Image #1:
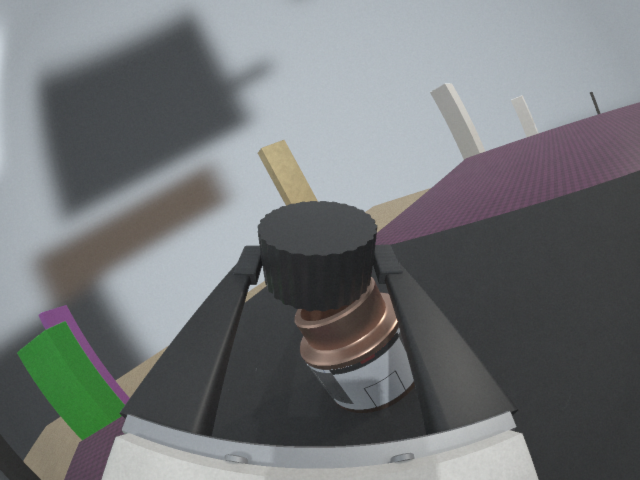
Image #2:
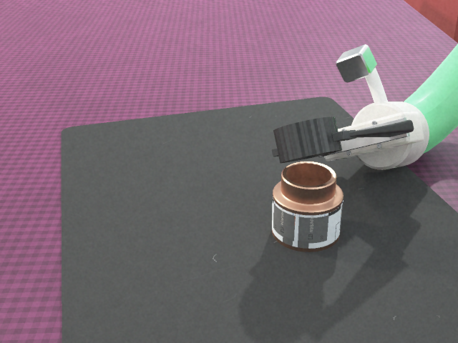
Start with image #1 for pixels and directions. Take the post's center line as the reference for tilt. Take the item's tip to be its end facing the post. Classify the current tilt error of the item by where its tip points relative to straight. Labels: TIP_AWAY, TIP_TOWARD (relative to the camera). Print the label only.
TIP_AWAY
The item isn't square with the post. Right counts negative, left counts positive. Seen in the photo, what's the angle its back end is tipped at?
-23°
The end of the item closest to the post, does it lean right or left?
It leans left.
